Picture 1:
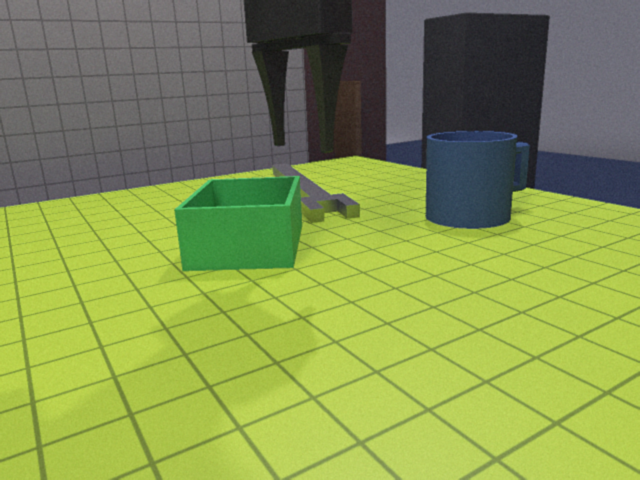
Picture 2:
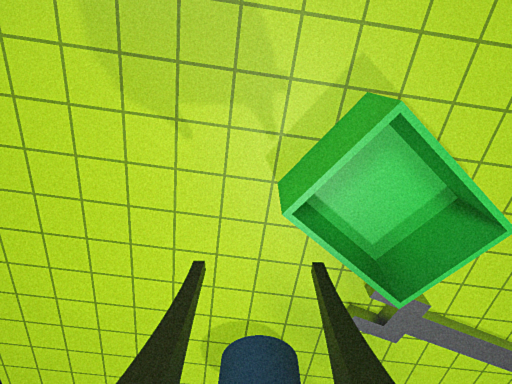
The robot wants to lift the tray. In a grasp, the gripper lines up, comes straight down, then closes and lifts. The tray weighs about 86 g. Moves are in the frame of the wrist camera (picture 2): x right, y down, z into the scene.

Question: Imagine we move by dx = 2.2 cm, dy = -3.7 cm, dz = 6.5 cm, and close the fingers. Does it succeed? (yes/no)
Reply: yes

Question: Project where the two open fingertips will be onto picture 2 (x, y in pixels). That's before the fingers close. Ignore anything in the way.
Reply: (255, 185) and (325, 186)

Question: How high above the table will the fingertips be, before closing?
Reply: 1.4 cm

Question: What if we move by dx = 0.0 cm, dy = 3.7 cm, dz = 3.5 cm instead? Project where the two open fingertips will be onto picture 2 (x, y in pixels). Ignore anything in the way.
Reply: (216, 313) and (299, 314)

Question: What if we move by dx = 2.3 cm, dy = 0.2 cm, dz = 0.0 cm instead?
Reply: (256, 270) and (363, 271)

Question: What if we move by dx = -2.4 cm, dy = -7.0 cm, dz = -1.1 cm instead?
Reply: (143, 104) and (259, 105)

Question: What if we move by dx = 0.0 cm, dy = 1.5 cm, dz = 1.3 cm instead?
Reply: (210, 288) and (306, 289)

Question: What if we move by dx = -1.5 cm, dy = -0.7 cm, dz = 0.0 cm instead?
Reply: (173, 249) and (279, 251)

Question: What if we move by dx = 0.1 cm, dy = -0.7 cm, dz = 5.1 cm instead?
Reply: (222, 233) and (297, 234)

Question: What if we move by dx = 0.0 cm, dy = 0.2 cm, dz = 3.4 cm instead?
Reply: (216, 252) and (299, 253)

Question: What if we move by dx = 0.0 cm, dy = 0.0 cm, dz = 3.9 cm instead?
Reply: (217, 247) and (298, 249)
